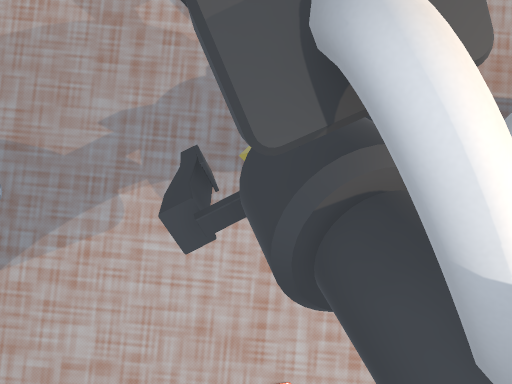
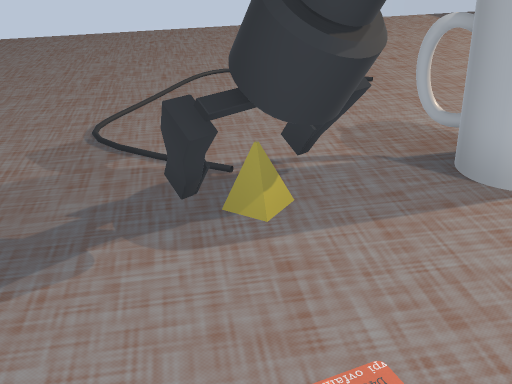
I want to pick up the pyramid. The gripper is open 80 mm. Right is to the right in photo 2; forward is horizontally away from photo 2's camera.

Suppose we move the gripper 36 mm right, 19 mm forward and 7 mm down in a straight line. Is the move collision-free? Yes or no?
No
